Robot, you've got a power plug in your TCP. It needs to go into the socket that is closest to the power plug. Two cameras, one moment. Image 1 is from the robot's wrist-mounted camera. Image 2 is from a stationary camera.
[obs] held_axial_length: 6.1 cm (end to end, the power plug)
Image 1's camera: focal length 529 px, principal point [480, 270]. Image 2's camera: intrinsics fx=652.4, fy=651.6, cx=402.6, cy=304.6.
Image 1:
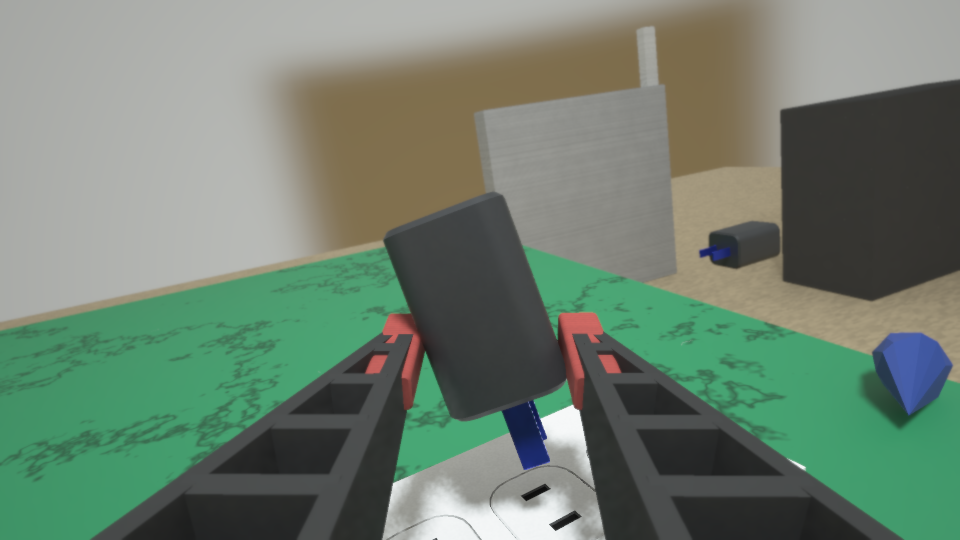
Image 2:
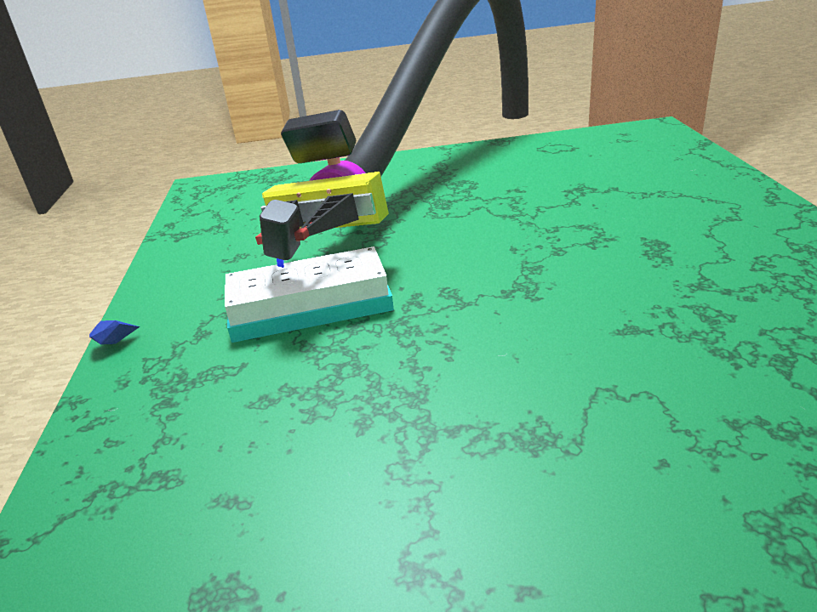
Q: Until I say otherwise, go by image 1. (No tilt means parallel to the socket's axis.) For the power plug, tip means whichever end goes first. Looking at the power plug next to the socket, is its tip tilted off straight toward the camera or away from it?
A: Its tip is tilted off toward the camera.
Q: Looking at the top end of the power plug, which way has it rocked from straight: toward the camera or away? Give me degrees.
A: Away from the camera, 10°
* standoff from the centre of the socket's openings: 1.50 cm
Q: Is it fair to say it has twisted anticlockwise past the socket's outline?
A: No
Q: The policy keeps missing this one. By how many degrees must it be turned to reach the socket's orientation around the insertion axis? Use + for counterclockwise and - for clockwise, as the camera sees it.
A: 29°
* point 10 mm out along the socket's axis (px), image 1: [544, 470]
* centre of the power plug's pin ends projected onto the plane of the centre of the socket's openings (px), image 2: [286, 276]
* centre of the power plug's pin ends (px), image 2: [283, 262]
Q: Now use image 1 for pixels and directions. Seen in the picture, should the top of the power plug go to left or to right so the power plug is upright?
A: right
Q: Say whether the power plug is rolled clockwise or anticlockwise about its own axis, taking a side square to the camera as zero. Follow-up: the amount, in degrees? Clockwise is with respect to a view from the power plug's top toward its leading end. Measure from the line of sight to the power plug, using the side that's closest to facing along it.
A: clockwise, 7 deg
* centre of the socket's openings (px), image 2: [285, 276]
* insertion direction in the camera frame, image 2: [0.09, 0.84, 0.54]
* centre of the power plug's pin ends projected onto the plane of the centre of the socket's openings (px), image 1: [544, 507]
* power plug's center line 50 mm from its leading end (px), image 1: [462, 256]
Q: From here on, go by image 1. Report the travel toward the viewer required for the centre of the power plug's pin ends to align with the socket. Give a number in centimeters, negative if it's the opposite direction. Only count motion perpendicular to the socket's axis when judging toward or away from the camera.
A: -0.02
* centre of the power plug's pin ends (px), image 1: [536, 453]
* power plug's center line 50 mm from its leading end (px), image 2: [279, 220]
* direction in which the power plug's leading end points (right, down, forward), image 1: [0.35, 0.94, 0.06]
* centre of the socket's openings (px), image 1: [549, 505]
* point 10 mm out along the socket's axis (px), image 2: [283, 267]
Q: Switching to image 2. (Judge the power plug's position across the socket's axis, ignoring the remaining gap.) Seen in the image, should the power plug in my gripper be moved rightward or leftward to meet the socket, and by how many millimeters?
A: Leftward, 1.3 mm
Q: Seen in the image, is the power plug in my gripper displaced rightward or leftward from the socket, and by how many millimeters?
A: Rightward, 1.3 mm
